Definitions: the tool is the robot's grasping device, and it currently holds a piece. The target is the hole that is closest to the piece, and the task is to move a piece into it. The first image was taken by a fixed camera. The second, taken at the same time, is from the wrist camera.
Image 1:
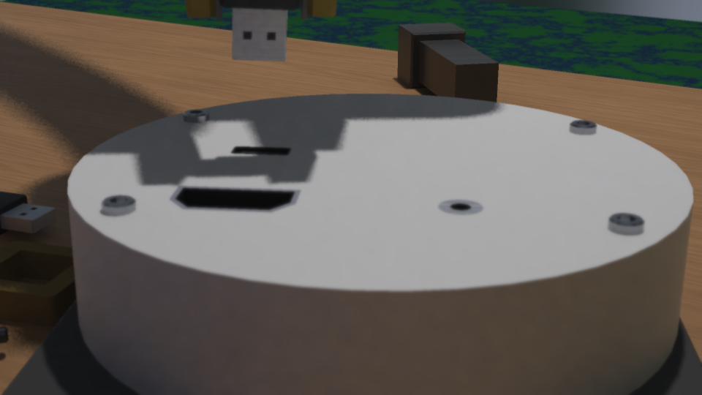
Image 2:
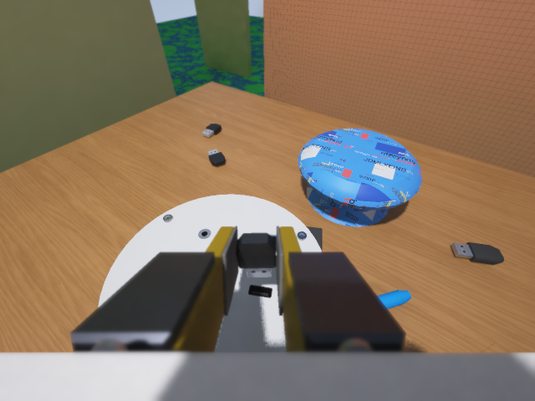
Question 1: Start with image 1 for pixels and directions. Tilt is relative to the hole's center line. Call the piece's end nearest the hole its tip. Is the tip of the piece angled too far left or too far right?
Too far left

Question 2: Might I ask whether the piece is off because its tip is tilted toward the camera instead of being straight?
No

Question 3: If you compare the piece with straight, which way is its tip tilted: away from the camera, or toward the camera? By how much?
Away from the camera, 2 degrees
